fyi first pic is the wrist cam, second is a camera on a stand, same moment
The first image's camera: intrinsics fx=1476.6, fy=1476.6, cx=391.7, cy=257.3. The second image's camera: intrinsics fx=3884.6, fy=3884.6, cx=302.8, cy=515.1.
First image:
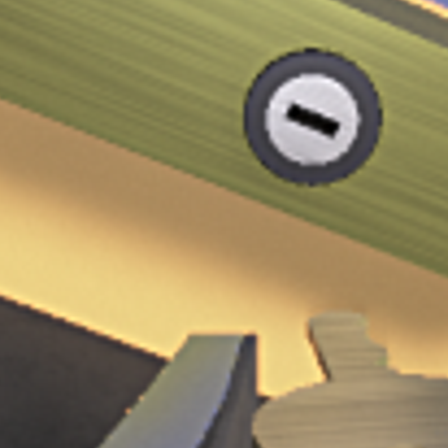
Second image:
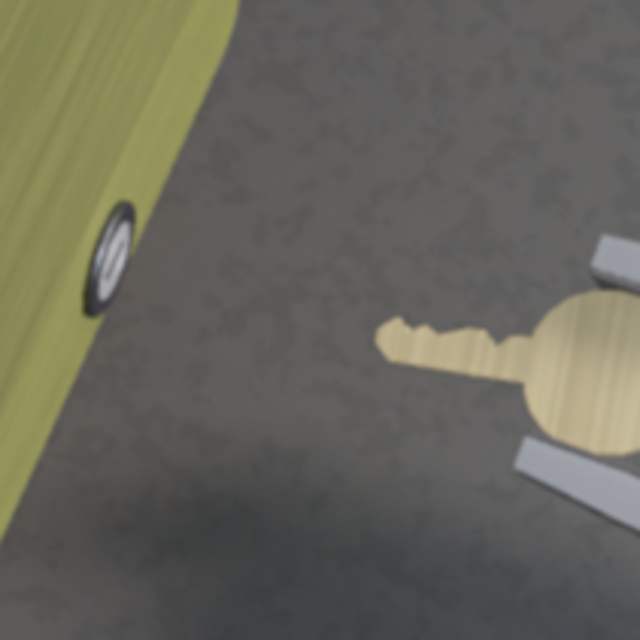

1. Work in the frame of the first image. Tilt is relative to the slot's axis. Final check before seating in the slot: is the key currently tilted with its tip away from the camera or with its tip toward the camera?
It is tilted with its tip 5° away from the camera.
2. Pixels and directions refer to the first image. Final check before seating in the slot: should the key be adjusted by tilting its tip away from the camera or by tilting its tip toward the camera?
It should be adjusted by tilting its tip 5° toward the camera.
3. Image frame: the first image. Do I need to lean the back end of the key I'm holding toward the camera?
No.
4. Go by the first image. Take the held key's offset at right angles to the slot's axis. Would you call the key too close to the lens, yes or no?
No
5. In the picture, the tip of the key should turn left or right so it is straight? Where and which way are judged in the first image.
right
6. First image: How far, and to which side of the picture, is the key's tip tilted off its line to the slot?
8° to the left
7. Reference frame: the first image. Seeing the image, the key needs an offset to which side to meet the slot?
The left
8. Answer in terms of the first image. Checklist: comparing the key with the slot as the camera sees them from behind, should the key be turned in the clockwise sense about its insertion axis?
Yes
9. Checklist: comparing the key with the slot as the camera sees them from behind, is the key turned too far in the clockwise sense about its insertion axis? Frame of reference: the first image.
No
